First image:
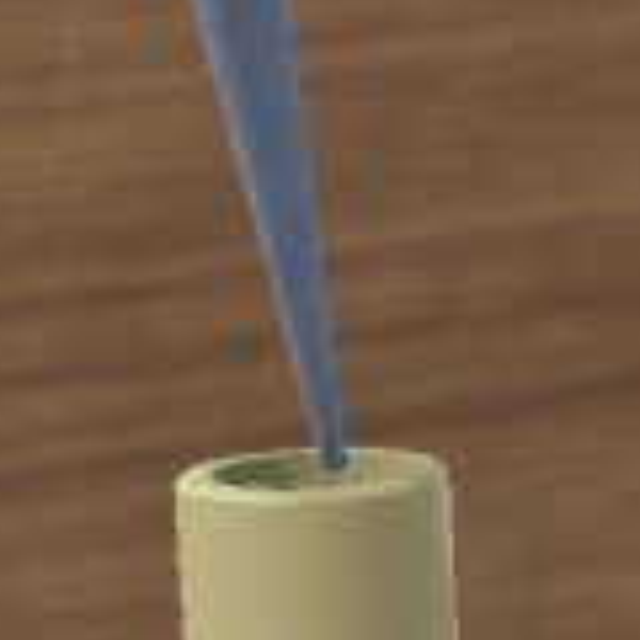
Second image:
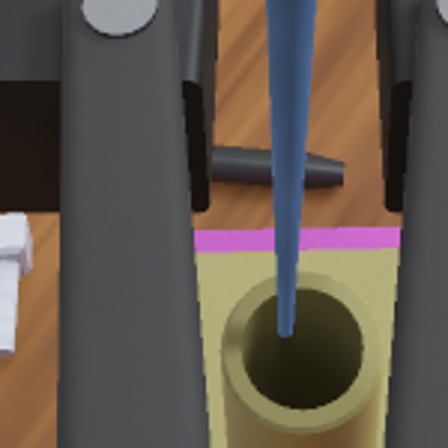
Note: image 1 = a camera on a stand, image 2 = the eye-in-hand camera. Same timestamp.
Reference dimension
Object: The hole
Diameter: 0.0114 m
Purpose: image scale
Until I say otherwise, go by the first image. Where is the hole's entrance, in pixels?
(310, 470)
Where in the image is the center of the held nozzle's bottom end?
(334, 464)
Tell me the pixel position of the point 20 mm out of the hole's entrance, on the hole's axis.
(288, 122)
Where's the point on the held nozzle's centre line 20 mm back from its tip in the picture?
(280, 196)
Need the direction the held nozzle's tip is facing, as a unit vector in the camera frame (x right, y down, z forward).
[0.28, 0.75, 0.60]
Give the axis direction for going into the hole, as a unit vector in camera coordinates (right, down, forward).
[0.09, 0.99, 0.11]
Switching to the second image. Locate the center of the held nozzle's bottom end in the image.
(285, 332)
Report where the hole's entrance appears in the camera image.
(302, 347)
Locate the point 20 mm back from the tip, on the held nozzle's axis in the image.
(289, 129)
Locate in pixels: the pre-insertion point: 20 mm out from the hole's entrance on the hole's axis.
(302, 238)
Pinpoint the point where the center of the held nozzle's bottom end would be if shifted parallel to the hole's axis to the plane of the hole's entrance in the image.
(285, 335)
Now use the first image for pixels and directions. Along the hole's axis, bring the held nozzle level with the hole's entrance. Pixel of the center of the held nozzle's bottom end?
(335, 473)
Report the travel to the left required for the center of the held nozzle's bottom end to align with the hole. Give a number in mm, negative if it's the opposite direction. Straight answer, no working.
1.4
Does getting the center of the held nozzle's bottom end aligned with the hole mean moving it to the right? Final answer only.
No
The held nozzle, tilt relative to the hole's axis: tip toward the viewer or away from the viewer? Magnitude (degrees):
33 degrees away
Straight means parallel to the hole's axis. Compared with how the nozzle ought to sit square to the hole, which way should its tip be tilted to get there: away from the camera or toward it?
Toward it
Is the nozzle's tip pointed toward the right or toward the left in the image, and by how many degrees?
Toward the right, 6°
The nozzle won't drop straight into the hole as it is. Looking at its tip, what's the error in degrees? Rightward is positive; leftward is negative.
+6°
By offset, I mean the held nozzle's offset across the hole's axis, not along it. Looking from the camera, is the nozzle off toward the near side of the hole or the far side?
Near side
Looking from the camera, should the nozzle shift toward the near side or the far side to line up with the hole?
Far side
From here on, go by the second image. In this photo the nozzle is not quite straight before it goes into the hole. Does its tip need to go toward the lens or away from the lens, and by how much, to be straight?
Away from the lens, 33°
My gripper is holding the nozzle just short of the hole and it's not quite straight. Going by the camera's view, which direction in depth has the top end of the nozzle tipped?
Away from the camera
